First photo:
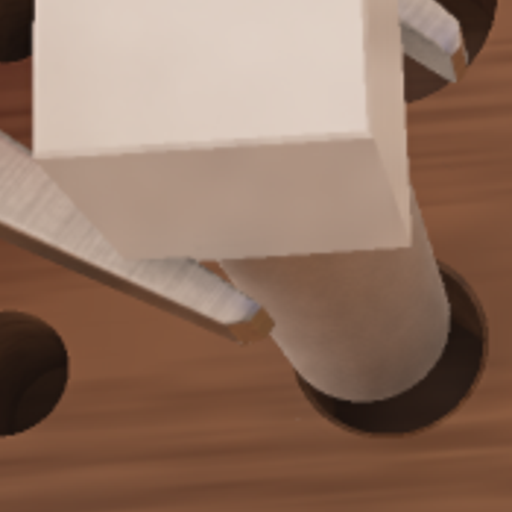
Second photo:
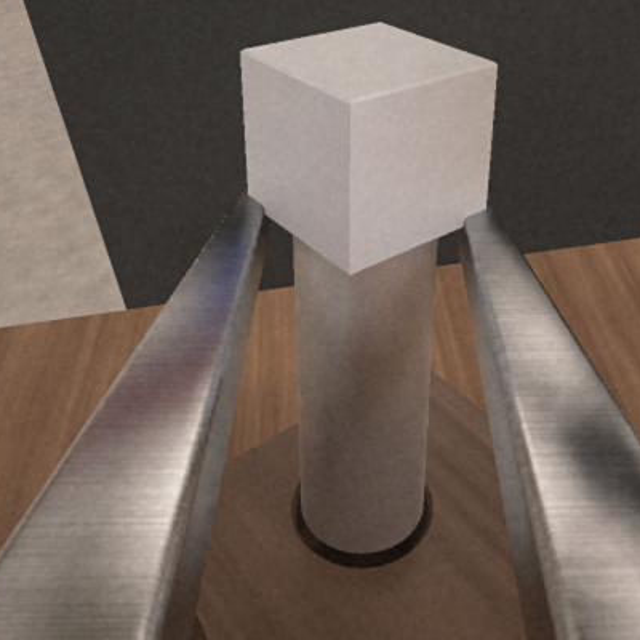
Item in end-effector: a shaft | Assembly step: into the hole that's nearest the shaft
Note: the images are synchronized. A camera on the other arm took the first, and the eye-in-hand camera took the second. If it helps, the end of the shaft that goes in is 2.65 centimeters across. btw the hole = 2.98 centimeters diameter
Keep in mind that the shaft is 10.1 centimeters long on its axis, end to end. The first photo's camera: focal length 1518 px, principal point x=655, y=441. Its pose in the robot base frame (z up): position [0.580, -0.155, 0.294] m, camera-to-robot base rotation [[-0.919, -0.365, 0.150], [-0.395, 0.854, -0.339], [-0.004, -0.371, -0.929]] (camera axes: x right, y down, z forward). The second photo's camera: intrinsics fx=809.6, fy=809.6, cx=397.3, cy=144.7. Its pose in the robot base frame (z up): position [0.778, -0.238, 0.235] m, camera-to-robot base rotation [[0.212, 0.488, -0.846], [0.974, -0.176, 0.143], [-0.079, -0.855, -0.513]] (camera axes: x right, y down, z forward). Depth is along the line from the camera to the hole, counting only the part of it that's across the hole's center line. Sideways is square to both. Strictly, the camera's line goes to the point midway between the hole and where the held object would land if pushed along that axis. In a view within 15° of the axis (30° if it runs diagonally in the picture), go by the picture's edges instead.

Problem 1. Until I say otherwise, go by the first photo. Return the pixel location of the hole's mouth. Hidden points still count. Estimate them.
x=390, y=342
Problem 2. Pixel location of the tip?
x=365, y=319
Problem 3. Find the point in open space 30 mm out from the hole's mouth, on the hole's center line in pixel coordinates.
x=355, y=278
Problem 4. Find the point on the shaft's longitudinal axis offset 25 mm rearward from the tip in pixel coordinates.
x=338, y=266
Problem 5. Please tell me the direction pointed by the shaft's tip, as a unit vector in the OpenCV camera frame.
[-0.03, 0.22, 0.97]
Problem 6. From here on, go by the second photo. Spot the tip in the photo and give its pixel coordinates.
x=362, y=500
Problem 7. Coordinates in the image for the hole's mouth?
x=362, y=504
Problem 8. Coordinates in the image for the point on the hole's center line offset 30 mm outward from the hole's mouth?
x=363, y=402
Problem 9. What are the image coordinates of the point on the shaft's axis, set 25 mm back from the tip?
x=363, y=410
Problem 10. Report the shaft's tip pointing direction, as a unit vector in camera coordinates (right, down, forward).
[-0.03, 0.91, 0.41]
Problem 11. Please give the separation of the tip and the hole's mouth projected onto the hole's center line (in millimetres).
5.6 mm
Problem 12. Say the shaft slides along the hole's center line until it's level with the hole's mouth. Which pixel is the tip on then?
x=362, y=518
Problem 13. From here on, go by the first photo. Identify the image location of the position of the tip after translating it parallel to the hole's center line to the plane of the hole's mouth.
x=371, y=330
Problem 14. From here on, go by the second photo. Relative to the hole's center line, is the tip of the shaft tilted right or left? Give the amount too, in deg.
0.0 degrees
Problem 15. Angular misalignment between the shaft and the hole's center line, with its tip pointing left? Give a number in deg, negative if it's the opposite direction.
0.0
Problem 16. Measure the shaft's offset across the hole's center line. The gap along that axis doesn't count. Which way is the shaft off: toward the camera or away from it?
Toward the camera, 3.7 mm.
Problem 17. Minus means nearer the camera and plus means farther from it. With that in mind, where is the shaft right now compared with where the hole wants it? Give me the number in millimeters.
-3.7 mm
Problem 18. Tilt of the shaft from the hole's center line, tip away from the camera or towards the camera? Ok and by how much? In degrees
towards, 1.8 degrees
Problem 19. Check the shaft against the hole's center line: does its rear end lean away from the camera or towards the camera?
away
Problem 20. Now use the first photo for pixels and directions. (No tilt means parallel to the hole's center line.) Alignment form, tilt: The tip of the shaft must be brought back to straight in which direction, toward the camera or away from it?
The tip must be brought back 1.6° toward the camera.
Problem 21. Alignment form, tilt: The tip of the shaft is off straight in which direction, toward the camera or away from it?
The tip is off straight by 1.6° away from the camera.
